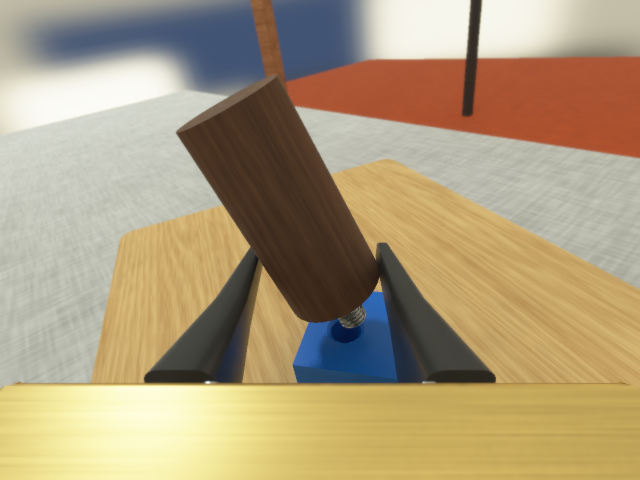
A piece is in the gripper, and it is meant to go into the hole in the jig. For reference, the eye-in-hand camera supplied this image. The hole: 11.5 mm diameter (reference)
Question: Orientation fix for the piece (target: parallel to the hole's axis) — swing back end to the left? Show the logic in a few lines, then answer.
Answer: Lower end at (353, 318)
50 mm back along its center line: (286, 205)
If it were straight, that would be at (338, 191)
The difference has a component of 53.0 px to the left
At about 3.49 px/mm, that's 53.0 / 3.49 = 15.2 mm
Its back end leans asin(15.2 / 50) = 18° that way, so its lower end points to the right
Answer: No

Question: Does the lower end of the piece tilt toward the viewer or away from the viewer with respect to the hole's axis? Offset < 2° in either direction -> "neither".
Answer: neither

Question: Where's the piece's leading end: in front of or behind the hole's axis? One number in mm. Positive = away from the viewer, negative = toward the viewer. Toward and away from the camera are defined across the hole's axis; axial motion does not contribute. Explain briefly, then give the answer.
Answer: Lower end at (353, 318), hole at (345, 328)
Gap along the axis ≈ 4.9 mm
Pushed straight in, it lands at (355, 327)
Its miss has a component of 0.5 px toward the viewer
Scale that way ≈ 2.05 px/mm
Offset = 0.5 / 2.05 = 0.2 mm
Answer: -0.2

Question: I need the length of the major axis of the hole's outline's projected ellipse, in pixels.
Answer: 31 px

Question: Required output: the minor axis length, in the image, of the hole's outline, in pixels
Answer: 23 px

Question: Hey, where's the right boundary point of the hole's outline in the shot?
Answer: (361, 326)

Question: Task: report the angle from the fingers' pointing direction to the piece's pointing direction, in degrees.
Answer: 90°

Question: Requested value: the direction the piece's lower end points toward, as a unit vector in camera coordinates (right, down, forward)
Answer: [0.43, 0.76, 0.49]
